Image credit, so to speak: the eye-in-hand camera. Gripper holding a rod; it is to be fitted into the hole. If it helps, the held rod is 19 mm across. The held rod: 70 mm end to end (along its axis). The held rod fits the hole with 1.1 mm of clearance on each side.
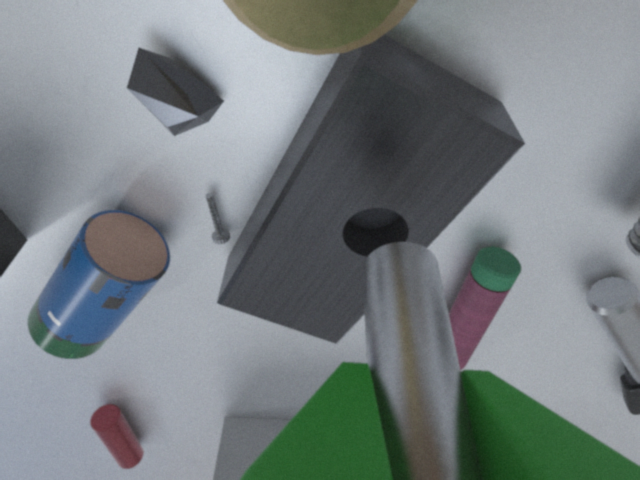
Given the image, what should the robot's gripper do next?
Shift the rod 6 mm left and 13 mm away from the camera. Then push it straight in.

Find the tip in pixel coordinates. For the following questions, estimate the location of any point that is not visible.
[399, 264]

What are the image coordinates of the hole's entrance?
[375, 233]

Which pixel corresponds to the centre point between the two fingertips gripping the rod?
[412, 384]

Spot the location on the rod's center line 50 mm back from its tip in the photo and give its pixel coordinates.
[423, 462]

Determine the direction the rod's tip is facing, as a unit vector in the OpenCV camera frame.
[0.04, -0.67, 0.74]

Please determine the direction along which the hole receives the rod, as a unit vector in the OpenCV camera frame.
[0.03, -0.67, 0.74]

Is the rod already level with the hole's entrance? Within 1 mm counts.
no

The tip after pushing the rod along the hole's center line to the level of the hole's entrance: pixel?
[390, 199]

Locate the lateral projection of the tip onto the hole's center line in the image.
[381, 299]
